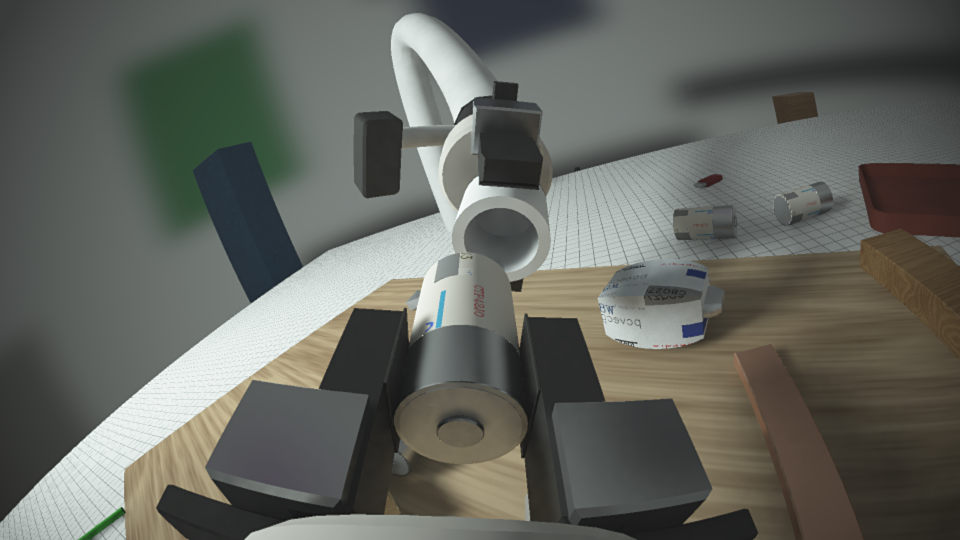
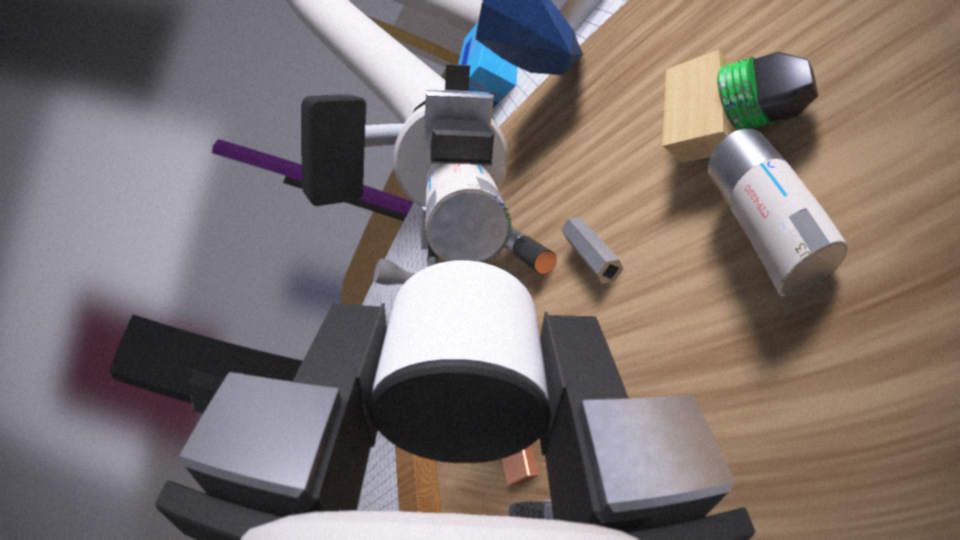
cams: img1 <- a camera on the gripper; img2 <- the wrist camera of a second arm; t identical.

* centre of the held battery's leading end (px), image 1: [466, 291]
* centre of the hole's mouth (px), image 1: [501, 241]
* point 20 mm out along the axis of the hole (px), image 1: [497, 274]
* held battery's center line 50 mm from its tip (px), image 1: [460, 429]
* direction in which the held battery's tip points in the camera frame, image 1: [0.01, -0.49, 0.87]
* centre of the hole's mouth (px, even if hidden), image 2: [464, 320]
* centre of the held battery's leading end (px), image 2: [469, 229]
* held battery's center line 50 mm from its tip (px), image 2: [457, 180]
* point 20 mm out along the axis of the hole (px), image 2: [466, 272]
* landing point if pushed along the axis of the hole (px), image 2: [465, 294]
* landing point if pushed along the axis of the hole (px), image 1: [477, 239]
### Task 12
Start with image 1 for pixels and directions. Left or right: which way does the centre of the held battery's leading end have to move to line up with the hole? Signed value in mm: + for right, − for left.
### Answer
+8
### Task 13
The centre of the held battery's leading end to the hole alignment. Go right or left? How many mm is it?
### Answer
right, 8 mm
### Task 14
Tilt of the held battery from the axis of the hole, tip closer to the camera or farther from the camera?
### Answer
farther
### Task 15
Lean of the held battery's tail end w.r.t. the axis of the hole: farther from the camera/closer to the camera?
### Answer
closer
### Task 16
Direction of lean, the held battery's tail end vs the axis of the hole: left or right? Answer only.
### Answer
right
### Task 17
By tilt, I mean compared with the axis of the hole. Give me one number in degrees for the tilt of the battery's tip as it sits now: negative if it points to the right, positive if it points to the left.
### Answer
+5°
